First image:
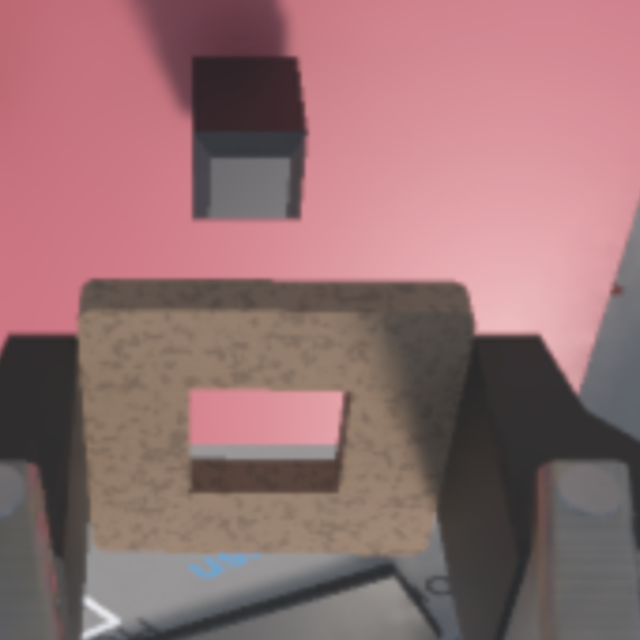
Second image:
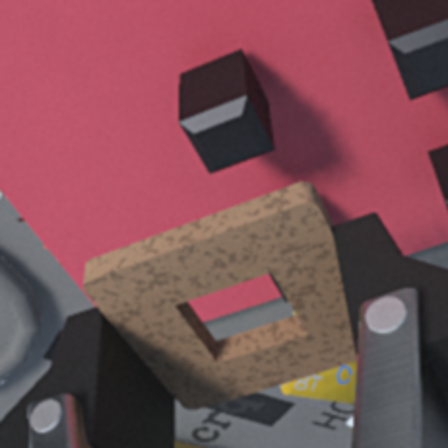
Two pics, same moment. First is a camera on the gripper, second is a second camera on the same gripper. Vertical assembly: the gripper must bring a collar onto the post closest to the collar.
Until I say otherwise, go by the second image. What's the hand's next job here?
Shift the collar 1 mm left and 1 mm to the near side. Then push it straight on.

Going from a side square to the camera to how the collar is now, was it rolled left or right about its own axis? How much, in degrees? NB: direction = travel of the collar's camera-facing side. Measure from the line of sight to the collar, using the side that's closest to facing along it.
20° left
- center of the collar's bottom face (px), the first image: [265, 409]
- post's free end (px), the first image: [249, 188]
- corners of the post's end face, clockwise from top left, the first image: [211, 157], [290, 157], [285, 218], [209, 218]
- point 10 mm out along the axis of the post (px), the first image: [253, 245]
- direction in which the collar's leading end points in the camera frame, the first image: [0.01, -0.67, 0.74]
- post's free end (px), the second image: [228, 143]
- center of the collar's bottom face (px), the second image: [241, 298]
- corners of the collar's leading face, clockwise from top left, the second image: [80, 261], [310, 176], [383, 329], [187, 390]
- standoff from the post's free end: 35 mm
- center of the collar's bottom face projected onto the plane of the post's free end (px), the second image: [231, 148]
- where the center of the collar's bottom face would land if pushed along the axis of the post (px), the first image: [249, 179]
